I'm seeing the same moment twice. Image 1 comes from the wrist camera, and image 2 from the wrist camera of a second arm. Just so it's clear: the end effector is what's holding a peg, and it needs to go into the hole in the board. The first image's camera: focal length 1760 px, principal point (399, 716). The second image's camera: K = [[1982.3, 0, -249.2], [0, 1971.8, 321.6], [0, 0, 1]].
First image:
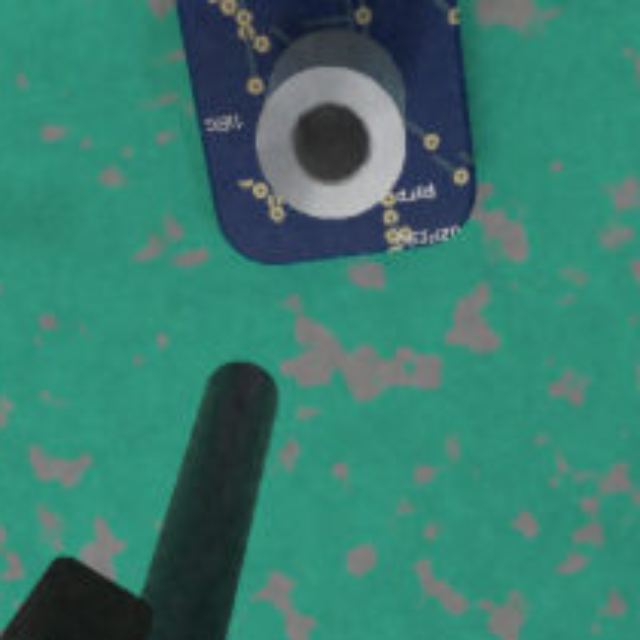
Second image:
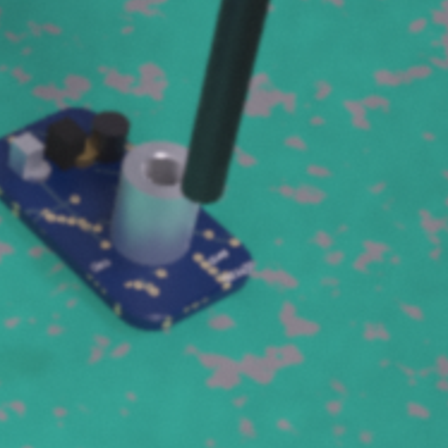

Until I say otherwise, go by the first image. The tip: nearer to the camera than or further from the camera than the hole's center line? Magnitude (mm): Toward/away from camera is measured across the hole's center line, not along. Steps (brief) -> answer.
The first image: tip at (242, 395), hole at (331, 144)
The second image: tip at (201, 188), hole at (164, 169)
Let g be the gap along the axis, d the offset away from the first image's camera, and s the offset to the right in the first image
s ≈ -4.3 mm
In the first image it looks 22.7 mm out along the axis: 0.25 g + 0.97 d + 0.05 s = 22.7
In the second image it looks -1.7 mm out along the axis: 0.73 g - 0.59 d + 0.35 s = -1.7
Solving: g = 15.6 mm, d = 19.6 mm
So: 19.6 mm further
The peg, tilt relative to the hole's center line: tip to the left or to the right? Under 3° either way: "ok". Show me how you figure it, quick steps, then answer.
Tip at (242, 395)
30 mm back along its center line: (199, 554)
If it were straight, that would be at (212, 546)
The difference has a component of 11.4 px to the left
At about 13.15 px/mm, that's 11.4 / 13.15 = 0.9 mm
Its rear end leans asin(0.9 / 30) = 2° that way, so its tip points to the right
So: ok
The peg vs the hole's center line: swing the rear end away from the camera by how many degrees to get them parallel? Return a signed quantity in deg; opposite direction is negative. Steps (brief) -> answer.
Tip at (242, 395)
30 mm back along its center line: (199, 554)
If it were straight, that would be at (212, 546)
The difference has a component of 9.9 px further from the camera
At about 11.58 px/mm, that's 9.9 / 11.58 = 0.9 mm
Its rear end leans asin(0.9 / 30) = 2° that way, so its tip points nearer to the camera
So: -2
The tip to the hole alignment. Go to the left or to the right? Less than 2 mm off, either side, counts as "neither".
right
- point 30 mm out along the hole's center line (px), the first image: (318, 245)
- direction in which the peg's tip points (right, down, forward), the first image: [0.03, -0.56, 0.83]
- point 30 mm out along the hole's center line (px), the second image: (194, 34)
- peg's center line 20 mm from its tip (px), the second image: (223, 97)
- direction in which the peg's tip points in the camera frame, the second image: [0.02, 0.63, 0.78]
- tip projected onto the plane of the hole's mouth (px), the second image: (185, 256)
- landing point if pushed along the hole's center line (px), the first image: (254, 334)
